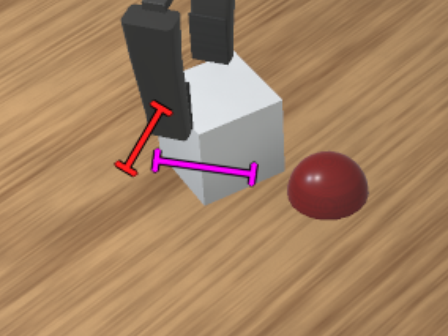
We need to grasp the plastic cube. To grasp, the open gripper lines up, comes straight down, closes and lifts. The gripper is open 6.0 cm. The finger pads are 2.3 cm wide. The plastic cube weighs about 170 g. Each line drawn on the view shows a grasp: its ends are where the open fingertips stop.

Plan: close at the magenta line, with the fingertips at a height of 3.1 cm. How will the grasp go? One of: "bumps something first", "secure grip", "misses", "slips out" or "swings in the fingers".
slips out
